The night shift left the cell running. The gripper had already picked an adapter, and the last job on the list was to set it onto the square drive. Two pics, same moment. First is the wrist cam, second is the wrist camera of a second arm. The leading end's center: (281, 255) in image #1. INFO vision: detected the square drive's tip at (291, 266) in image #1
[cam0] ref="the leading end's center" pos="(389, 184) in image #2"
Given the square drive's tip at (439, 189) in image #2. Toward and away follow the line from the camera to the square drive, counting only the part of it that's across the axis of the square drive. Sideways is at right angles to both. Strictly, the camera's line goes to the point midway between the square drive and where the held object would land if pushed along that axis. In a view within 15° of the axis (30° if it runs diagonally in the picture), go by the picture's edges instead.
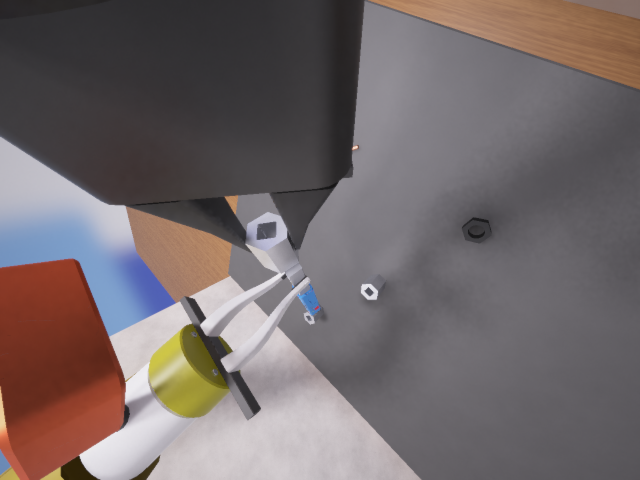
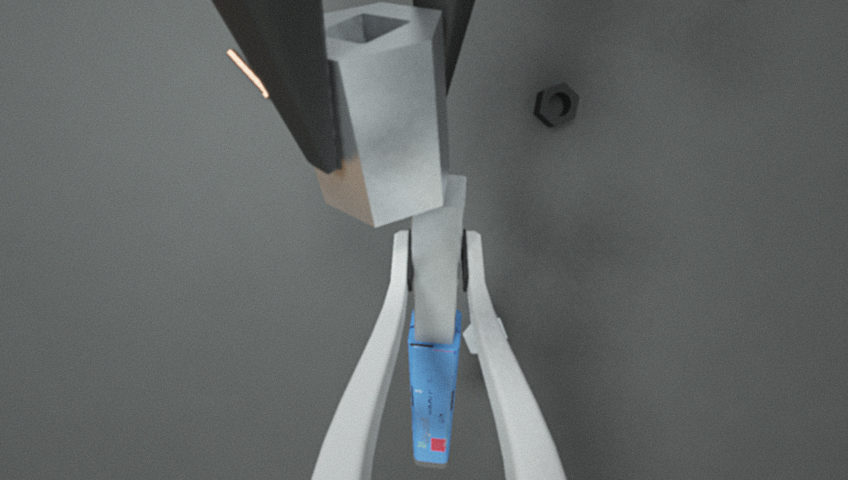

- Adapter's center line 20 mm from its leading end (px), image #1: (273, 242)
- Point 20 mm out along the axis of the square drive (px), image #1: (285, 256)
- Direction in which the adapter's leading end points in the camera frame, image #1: [0.12, 0.52, 0.85]
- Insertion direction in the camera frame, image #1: [0.07, 0.46, 0.88]
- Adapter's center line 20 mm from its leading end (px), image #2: (376, 106)
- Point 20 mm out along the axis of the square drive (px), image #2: (441, 112)
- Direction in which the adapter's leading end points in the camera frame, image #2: [0.08, 0.73, 0.68]
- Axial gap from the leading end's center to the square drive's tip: 1.3 mm
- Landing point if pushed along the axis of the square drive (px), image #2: (390, 188)
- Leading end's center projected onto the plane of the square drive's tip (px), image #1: (282, 256)
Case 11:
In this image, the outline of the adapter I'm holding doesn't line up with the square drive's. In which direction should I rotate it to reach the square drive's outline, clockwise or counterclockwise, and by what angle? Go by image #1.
Counterclockwise, 32°.
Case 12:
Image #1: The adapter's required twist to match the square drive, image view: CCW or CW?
CCW
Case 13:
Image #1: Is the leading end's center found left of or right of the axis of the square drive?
Left
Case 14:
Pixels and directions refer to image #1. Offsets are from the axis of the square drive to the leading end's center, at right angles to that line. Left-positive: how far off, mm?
2.2 mm
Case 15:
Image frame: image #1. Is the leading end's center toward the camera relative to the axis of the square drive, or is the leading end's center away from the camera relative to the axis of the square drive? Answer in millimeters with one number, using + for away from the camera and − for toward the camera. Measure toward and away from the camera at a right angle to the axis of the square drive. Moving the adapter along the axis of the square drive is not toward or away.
11.7
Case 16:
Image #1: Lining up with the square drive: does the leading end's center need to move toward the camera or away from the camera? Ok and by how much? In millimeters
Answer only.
11.7 mm toward
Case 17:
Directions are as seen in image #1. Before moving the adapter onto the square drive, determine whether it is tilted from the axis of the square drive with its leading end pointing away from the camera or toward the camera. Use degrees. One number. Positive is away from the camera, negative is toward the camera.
-5
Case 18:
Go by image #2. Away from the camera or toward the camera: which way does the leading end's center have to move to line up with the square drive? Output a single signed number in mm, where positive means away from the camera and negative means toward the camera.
-0.8
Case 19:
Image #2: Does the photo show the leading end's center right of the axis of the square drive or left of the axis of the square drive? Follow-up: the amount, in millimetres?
11.8 mm left
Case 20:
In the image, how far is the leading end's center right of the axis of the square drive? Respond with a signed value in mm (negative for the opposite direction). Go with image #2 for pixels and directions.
-11.8
